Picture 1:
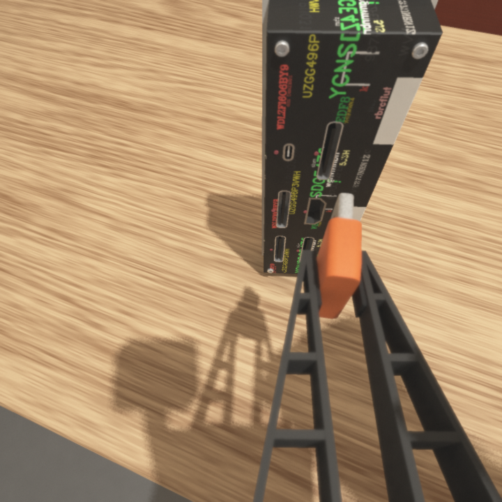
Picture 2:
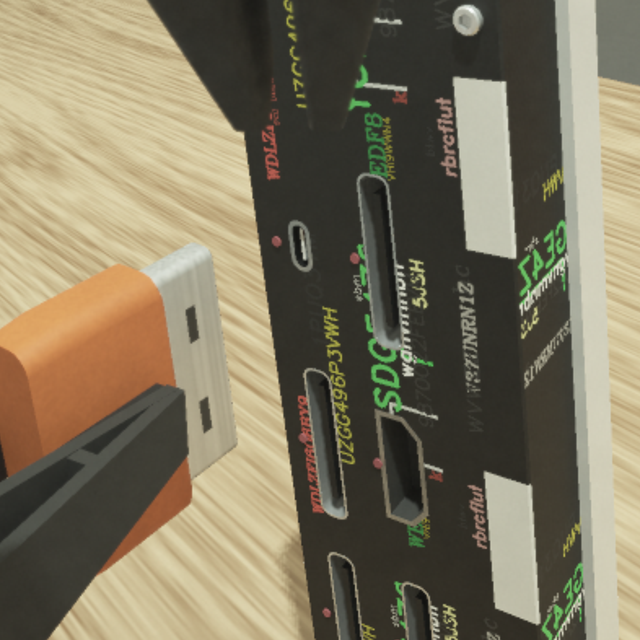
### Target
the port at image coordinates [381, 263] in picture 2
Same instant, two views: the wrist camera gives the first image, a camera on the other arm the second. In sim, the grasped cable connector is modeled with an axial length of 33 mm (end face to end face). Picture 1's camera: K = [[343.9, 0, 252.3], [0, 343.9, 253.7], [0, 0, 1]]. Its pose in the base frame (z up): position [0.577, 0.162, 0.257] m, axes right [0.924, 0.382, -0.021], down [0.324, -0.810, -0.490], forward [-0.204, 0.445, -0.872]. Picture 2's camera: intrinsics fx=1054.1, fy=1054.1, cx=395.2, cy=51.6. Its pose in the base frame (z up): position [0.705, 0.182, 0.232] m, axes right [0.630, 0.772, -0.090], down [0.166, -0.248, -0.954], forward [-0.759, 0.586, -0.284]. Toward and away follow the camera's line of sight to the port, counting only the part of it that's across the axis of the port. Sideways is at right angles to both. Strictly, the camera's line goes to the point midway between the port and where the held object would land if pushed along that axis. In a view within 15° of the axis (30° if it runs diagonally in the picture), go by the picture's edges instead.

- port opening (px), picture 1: (328, 153)
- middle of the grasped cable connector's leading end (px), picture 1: (336, 221)
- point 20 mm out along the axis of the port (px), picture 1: (330, 186)
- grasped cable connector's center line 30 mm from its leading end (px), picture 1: (332, 293)
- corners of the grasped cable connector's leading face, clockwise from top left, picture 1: (339, 191), (354, 193), (334, 245), (322, 244)
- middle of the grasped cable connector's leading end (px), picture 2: (214, 346)
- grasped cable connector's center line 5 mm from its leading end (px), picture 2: (189, 363)
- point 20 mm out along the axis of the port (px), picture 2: (318, 316)
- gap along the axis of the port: 44 mm
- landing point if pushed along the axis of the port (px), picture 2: (375, 223)
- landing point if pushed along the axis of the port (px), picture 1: (331, 139)
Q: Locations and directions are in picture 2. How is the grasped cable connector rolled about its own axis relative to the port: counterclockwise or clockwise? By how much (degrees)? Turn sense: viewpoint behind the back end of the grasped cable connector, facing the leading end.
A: clockwise, 1 deg
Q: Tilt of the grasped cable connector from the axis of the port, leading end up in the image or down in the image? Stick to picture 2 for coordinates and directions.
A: down
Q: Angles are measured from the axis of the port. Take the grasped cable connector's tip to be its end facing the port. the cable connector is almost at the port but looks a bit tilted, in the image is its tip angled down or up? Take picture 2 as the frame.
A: its tip is angled down.
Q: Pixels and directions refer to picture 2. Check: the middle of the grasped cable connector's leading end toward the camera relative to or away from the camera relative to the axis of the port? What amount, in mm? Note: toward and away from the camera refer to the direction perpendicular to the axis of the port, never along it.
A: toward, 5 mm
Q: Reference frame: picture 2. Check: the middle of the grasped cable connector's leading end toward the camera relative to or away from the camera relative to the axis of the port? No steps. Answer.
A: toward
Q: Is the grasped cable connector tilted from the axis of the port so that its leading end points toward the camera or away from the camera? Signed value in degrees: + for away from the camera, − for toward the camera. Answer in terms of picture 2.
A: -4
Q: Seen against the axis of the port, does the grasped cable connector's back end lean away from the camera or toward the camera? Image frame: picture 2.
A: away
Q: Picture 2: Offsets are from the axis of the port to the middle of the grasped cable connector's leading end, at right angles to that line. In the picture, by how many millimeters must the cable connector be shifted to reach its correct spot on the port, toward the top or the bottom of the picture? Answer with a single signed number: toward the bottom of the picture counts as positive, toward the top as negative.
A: +7 mm
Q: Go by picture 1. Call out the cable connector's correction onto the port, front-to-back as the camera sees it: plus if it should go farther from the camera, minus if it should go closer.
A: +8 mm
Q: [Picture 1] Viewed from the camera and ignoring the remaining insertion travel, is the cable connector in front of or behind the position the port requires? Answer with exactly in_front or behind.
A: in_front
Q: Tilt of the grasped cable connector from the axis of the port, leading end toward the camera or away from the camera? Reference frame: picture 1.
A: away
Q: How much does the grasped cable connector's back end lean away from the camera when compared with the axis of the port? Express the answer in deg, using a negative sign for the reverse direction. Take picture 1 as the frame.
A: -2
